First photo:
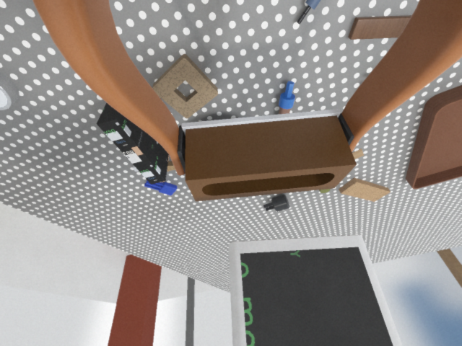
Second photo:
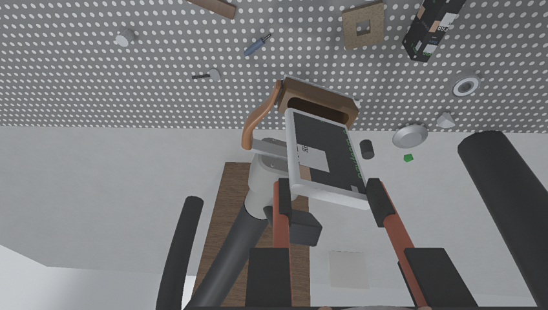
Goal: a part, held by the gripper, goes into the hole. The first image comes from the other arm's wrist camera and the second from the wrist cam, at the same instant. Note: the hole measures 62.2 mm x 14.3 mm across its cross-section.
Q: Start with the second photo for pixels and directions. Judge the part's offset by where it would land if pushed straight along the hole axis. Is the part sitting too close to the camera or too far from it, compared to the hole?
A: Too close
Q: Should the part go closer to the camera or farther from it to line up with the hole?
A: Farther
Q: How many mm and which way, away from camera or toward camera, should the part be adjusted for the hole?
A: 7.2 mm away from the camera.
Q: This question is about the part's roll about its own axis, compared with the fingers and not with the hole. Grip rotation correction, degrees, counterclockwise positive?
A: +20°
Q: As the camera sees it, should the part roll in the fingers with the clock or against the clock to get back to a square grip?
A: against the clock
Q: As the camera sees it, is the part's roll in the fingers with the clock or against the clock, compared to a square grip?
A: with the clock
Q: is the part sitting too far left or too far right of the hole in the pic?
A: too far left
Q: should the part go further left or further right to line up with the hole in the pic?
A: further right
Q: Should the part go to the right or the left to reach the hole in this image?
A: The right
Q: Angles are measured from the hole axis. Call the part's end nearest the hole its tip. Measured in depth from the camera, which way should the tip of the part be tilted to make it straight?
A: Away from the camera
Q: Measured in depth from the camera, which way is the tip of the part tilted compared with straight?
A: Toward the camera
